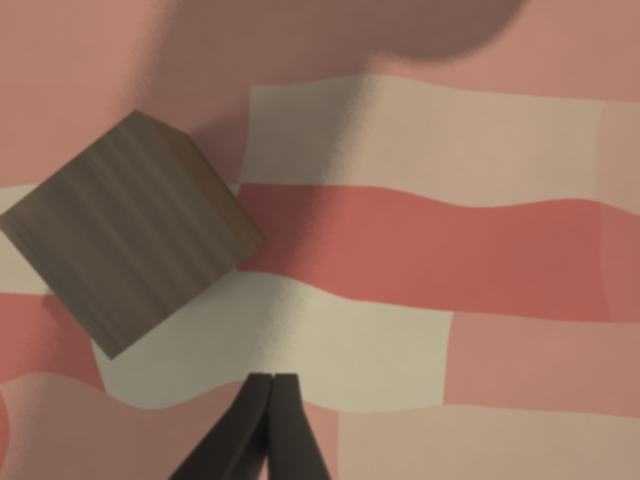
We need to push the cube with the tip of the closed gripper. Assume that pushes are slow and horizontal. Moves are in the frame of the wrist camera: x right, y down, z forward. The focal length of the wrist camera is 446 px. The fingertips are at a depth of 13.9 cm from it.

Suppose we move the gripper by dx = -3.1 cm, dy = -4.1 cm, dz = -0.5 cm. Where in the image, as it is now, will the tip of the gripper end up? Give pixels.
[169, 269]

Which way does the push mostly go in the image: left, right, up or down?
up

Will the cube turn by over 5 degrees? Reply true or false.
false
